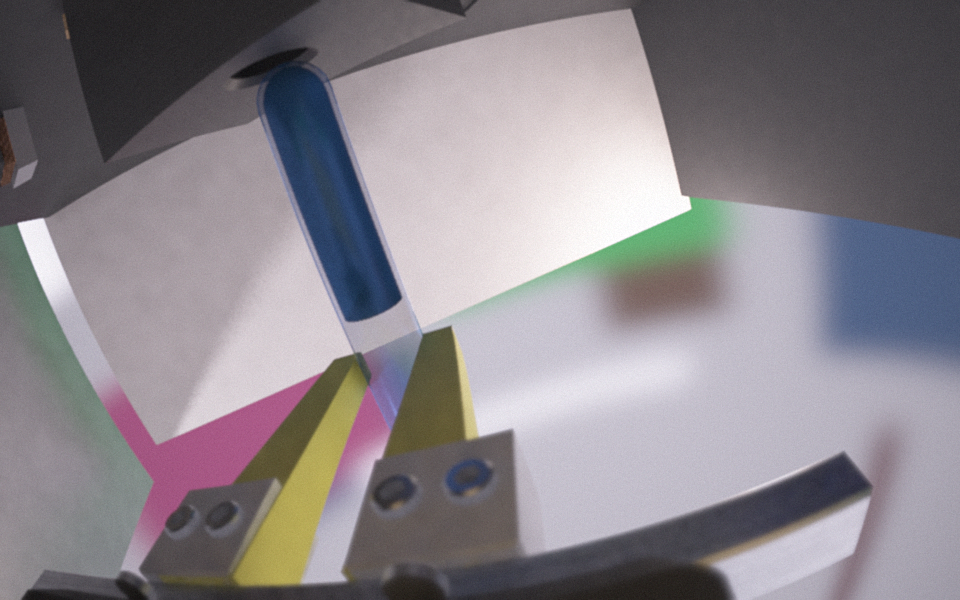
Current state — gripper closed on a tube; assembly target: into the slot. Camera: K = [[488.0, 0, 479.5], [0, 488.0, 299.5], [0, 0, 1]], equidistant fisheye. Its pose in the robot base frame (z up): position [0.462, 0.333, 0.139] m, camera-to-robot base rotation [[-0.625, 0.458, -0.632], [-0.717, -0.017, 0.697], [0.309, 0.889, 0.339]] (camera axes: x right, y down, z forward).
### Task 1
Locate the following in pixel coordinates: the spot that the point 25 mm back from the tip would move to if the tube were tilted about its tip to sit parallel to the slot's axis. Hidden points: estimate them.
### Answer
(328, 191)
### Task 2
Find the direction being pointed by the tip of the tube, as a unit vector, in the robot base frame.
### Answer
[-0.01, 0.00, -1.00]
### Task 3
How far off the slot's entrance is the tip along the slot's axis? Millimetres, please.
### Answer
0.2 mm
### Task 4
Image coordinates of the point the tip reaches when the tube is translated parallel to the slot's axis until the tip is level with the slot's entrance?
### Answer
(283, 64)
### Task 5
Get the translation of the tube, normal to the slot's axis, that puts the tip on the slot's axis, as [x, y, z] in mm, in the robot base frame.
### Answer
[2.0, 1.2, 0.0]
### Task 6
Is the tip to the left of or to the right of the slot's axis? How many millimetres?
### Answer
Right, 2.4 mm
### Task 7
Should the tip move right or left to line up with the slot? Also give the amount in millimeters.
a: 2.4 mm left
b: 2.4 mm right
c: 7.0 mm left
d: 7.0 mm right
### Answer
a
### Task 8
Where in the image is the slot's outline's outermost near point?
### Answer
(267, 59)
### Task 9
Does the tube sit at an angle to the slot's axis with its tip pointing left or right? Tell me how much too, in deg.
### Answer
Right, 0.5°
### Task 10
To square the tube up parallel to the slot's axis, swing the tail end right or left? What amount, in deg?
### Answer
Right, 0.5°
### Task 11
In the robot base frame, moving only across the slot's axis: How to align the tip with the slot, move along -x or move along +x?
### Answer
+x
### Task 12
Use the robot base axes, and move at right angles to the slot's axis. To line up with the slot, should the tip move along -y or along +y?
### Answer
+y
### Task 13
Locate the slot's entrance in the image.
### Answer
(271, 69)
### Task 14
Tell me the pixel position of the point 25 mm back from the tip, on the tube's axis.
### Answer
(327, 192)
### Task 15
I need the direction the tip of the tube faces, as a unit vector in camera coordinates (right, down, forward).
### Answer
[-0.30, -0.89, -0.33]
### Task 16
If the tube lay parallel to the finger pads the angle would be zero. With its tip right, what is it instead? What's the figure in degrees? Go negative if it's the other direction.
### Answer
0.6
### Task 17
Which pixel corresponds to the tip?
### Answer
(283, 65)
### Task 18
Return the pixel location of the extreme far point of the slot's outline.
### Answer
(274, 77)
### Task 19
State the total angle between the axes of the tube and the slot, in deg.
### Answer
0.6°
